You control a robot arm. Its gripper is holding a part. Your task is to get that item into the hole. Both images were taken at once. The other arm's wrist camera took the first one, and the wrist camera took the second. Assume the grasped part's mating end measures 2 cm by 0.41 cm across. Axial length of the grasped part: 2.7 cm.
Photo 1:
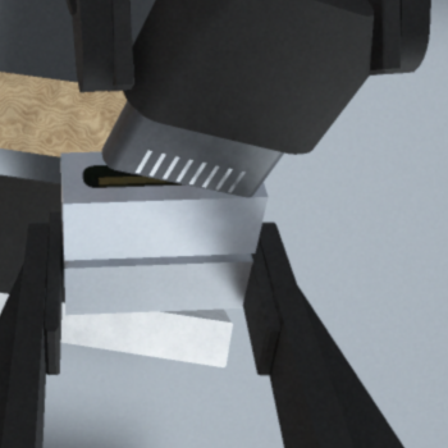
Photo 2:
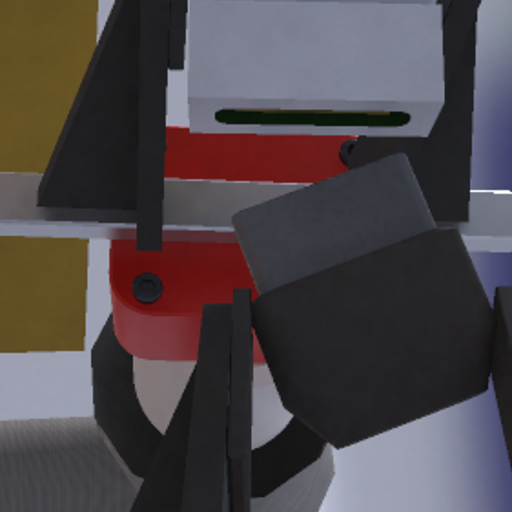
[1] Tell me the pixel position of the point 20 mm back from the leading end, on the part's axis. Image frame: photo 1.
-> (265, 36)

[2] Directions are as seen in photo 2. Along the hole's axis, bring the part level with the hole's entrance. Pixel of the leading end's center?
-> (317, 138)

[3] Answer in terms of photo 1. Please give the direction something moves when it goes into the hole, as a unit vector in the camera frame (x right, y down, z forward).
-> [0.00, 0.70, 0.71]

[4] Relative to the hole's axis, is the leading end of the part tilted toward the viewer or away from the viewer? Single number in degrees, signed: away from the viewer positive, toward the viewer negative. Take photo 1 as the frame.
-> -4

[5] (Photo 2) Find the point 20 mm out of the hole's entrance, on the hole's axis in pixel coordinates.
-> (314, 308)

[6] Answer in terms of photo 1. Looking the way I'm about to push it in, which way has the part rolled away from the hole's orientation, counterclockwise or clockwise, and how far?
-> Counterclockwise, 3°.

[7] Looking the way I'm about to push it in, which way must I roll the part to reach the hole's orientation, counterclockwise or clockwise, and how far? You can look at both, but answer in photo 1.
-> Clockwise, 3°.

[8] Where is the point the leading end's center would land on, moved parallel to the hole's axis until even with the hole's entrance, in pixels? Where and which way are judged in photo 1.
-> (175, 206)

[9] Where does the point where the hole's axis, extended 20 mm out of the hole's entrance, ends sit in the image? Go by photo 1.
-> (174, 40)

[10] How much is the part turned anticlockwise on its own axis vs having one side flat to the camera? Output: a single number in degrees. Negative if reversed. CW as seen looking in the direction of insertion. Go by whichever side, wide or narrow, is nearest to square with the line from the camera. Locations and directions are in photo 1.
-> 32

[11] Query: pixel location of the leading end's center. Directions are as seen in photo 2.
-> (317, 186)

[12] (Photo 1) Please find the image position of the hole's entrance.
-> (161, 174)

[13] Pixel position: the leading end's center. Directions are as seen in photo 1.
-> (179, 173)

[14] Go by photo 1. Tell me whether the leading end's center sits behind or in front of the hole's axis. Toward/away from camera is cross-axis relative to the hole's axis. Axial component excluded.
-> In front

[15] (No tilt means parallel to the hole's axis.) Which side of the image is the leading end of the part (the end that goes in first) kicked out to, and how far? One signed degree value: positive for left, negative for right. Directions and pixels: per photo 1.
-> 21°

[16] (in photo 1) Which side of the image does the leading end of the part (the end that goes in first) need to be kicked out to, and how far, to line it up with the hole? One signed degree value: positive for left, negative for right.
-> -21°

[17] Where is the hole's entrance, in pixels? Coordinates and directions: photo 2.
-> (312, 117)

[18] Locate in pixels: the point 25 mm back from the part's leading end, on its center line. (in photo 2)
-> (406, 405)

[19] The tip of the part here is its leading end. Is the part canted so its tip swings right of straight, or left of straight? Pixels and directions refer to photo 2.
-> Left

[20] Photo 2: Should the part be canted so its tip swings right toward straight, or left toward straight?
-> Right
